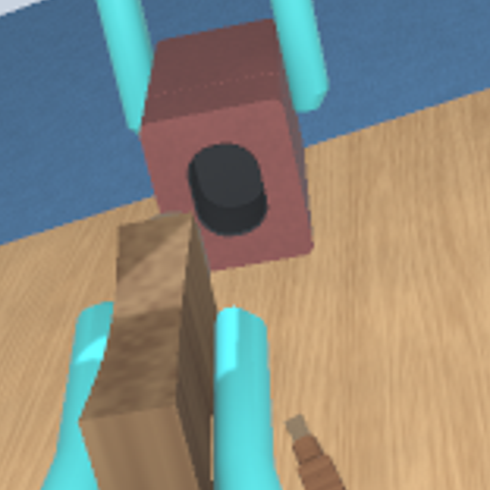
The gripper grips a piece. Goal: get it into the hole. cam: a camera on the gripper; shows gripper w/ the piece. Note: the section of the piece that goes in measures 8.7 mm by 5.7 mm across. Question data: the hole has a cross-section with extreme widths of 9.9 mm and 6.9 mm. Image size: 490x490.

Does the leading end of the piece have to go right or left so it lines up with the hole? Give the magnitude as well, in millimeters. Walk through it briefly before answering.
Tip at (175,250), hole at (227,190)
Gap along the axis ≈ 8.1 mm
Pushed straight in, it lands at (180,210)
Its miss has a component of 46.0 px left
Scale that way ≈ 10.0 px/mm
Offset = 46.0 / 10.0 = 4.6 mm
Answer: Right, 4.6 mm
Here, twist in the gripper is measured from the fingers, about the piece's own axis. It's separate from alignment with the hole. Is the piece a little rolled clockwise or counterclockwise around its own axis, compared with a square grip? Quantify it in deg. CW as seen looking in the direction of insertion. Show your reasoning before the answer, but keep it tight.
Across its tip, its midline runs from (148,255) to (203,245)
Square in the fingers, that would run from (147,249) to (204,252)
So it's rolled about 16° counterclockwise
Answer: Counterclockwise, 16°
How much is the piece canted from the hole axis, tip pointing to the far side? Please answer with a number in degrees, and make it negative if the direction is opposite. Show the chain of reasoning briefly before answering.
If it were straight, the piece would be seen about 30° from end-on
It's seen about 30° from end-on
Its back end leans 30 - 30 = 0°
Answer: 0
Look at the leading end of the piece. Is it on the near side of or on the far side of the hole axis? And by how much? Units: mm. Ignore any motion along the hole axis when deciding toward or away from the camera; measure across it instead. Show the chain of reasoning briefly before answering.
Tip at (175,250), hole at (227,190)
Gap along the axis ≈ 8.1 mm
Pushed straight in, it lands at (180,210)
Its miss has a component of 22.9 px to the far side
Scale that way ≈ 8.93 px/mm
Offset = 22.9 / 8.93 = 2.6 mm
Answer: Far side, 2.6 mm
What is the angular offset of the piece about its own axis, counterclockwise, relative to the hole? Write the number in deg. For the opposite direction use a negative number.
0
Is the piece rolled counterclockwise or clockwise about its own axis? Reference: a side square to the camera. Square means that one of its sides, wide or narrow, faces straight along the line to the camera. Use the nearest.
Counterclockwise
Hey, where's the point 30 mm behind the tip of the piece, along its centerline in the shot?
(153,460)
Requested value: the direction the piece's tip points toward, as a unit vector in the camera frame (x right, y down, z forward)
[0.03, -0.36, 0.93]
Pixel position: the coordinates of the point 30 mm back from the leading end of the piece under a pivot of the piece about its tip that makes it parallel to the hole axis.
(153,460)
